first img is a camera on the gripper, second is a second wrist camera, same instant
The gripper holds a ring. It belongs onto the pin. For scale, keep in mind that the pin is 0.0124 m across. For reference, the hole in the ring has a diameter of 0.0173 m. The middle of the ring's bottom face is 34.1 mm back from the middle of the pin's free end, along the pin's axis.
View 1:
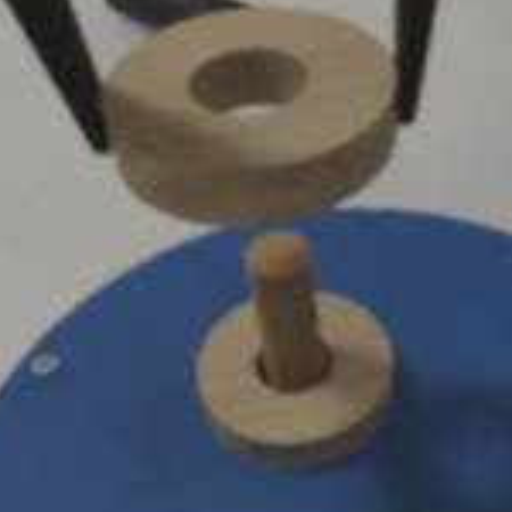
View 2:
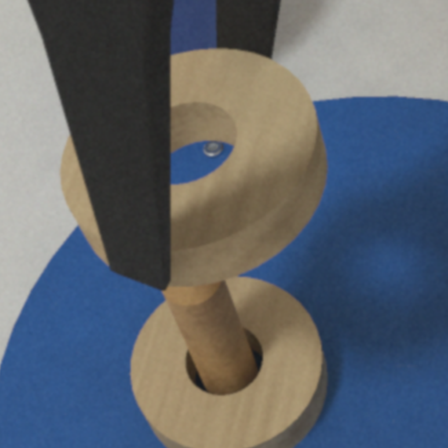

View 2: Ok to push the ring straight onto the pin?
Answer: Not yet. Tilt the ring's top 2.0 degrees right, pivoting on its lower end. Move the ring 7.8 mm left and 6.5 mm farther from the camera. Then slide it straight on.

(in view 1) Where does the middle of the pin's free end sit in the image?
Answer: [278, 254]

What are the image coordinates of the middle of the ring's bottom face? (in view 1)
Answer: [257, 138]

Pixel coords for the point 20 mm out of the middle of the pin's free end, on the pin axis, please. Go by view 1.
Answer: [266, 169]

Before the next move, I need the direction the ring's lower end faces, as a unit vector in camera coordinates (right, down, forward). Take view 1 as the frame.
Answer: [0.05, 0.65, 0.75]

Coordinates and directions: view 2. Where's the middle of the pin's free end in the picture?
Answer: [190, 278]

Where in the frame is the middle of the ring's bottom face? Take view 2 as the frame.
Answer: [199, 180]

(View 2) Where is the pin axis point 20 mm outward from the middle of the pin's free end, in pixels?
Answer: [165, 217]

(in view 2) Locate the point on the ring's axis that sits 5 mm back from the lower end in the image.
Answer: [191, 160]

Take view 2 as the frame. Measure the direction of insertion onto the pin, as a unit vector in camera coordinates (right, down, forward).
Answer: [0.29, 0.65, 0.70]

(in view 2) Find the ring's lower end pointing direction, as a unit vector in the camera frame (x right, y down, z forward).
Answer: [0.32, 0.66, 0.68]

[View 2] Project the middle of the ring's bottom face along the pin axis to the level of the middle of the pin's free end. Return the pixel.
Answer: [238, 290]

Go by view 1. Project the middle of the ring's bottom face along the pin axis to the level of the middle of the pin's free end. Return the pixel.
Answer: [280, 293]
